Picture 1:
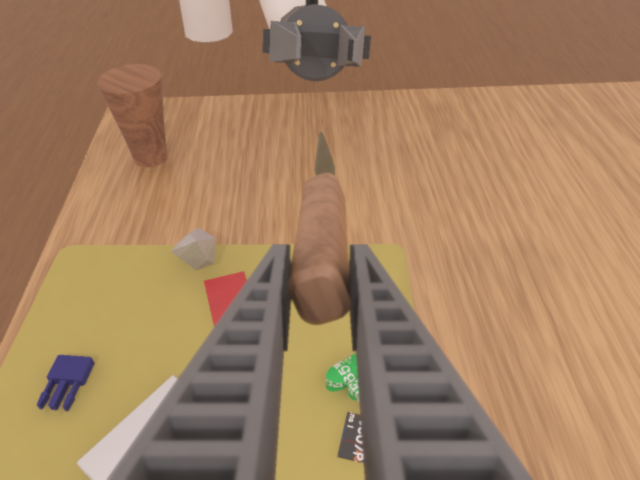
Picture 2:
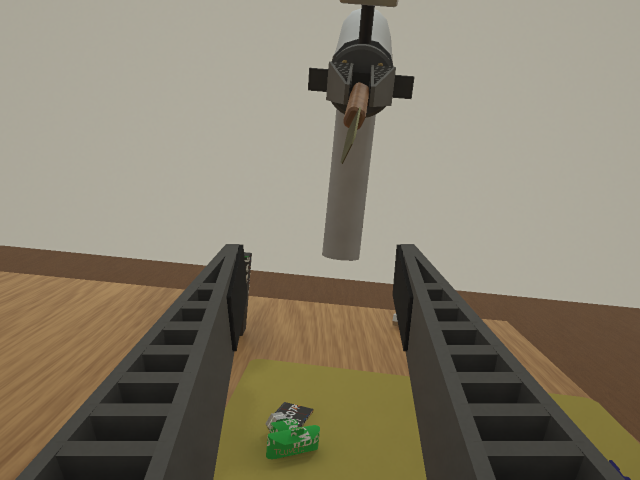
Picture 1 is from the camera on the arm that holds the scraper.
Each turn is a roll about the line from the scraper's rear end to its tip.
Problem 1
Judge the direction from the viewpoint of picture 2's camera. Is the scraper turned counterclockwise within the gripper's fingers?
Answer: no
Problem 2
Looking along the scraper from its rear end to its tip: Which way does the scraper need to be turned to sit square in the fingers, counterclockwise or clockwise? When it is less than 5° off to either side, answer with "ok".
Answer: clockwise
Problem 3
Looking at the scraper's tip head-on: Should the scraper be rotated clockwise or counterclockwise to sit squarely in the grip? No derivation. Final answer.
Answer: counterclockwise
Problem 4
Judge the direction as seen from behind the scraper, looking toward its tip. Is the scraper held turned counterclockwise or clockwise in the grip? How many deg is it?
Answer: 21° counterclockwise
